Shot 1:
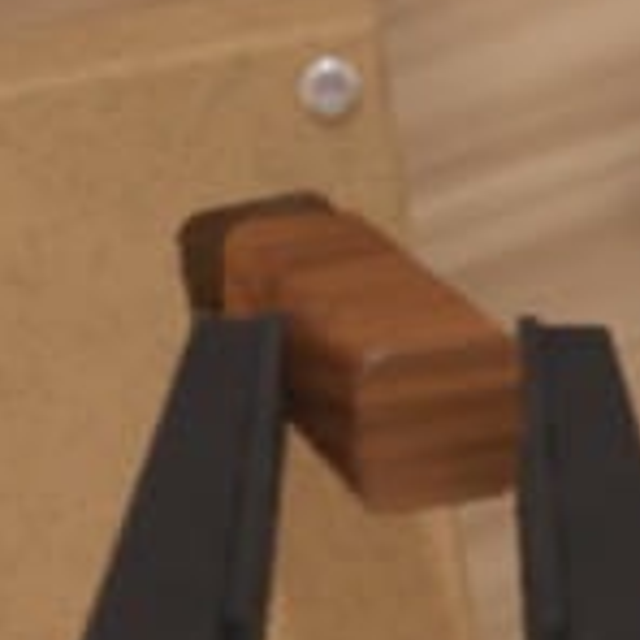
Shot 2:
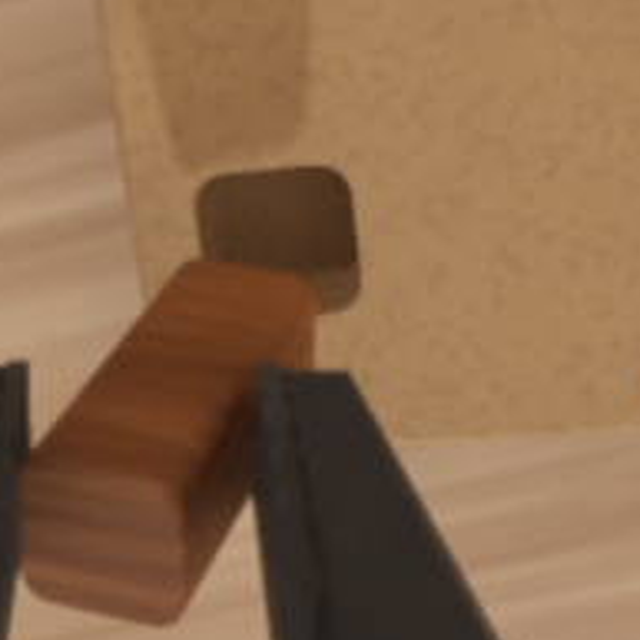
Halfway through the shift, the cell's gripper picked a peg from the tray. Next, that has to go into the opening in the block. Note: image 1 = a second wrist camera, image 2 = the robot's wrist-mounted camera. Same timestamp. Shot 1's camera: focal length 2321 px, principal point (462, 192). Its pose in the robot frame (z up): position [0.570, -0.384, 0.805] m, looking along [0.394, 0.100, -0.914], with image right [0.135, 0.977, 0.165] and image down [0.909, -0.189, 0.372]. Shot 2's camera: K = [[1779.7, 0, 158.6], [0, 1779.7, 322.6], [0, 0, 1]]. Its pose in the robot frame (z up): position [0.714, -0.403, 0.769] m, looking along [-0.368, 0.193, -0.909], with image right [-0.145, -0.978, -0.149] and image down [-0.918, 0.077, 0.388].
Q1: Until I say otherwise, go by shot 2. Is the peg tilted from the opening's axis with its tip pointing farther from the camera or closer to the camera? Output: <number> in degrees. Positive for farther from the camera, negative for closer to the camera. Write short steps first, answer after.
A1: Tip at (246, 328)
30 mm back along its center line: (121, 512)
If it were straight, that would be at (203, 487)
The difference has a component of 50.8 px farther from the camera
At about 11.65 px/mm, that's 50.8 / 11.65 = 4.4 mm
Its back end leans asin(4.4 / 30) = 8° that way, so its tip points closer to the camera
=> -8
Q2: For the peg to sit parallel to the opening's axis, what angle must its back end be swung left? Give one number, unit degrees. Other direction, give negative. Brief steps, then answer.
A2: Tip at (246, 328)
30 mm back along its center line: (121, 512)
If it were straight, that would be at (203, 487)
The difference has a component of 74.5 px left
At about 13.37 px/mm, that's 74.5 / 13.37 = 5.6 mm
Its back end leans asin(5.6 / 30) = 11° that way, so its tip points right
=> -11
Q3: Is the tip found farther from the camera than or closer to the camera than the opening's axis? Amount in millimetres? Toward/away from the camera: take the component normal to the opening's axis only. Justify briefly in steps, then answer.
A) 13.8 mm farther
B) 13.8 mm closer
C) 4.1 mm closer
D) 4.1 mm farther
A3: Shot 2: tip at (246, 328), opening at (278, 244)
Shot 1: tip at (297, 286), opening at (266, 274)
Let g be the gap along the axis, d the offset away from shot 2's camera, and s the offset to the right in shot 2
s ≈ -0.9 mm
In shot 2 it looks 8.0 mm out along the axis: 0.36 g + 0.93 d + 0.01 s = 8.0
In shot 1 it looks 1.6 mm out along the axis: 0.41 g - 0.84 d - 0.34 s = 1.6
Solving: g = 11.6 mm, d = 4.1 mm
=> D
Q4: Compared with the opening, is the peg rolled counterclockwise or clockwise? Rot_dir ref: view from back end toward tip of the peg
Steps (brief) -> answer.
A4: Across its tip, its midline runs from (182, 318) to (311, 340)
Matched to the opening, that would run from (183, 327) to (310, 330)
So it's rolled about 9° clockwise
=> Clockwise
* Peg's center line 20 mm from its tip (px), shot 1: (375, 360)
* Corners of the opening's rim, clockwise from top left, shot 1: (169, 216), (333, 184), (358, 331), (199, 362)
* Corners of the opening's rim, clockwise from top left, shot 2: (189, 176), (349, 161), (365, 311), (210, 323)
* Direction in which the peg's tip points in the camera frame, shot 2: [0.35, -0.46, 0.81]
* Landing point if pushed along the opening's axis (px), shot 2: (258, 281)
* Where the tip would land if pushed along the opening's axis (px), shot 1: (284, 234)
